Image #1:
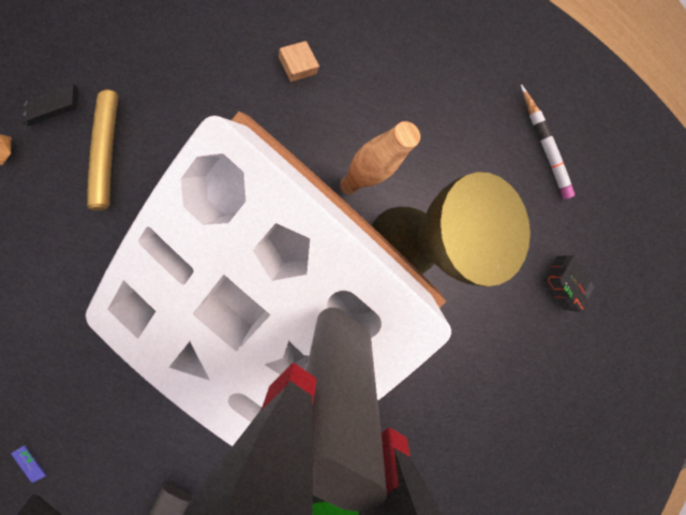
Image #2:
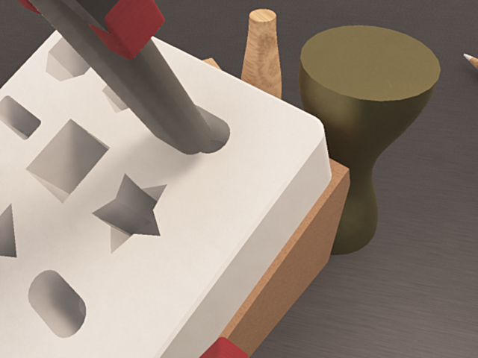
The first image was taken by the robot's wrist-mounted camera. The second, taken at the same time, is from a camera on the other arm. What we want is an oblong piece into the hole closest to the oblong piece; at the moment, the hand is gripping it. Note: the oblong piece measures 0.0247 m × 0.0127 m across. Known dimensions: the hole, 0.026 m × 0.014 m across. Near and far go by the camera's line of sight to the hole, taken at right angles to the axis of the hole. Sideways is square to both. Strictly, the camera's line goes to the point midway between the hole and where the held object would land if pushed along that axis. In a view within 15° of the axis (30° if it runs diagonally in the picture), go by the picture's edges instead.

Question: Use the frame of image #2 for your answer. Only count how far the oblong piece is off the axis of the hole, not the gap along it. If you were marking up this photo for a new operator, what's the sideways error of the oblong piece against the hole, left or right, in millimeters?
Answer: Left, 5.4 mm
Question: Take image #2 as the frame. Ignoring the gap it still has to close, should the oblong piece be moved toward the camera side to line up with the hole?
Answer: No
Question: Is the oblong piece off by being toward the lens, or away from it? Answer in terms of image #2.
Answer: Toward the lens, 1.3 mm.
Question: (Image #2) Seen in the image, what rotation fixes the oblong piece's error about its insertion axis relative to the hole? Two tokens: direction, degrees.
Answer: clockwise 2
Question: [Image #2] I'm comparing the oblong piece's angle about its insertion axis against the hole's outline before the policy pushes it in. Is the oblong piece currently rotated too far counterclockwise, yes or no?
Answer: Yes.
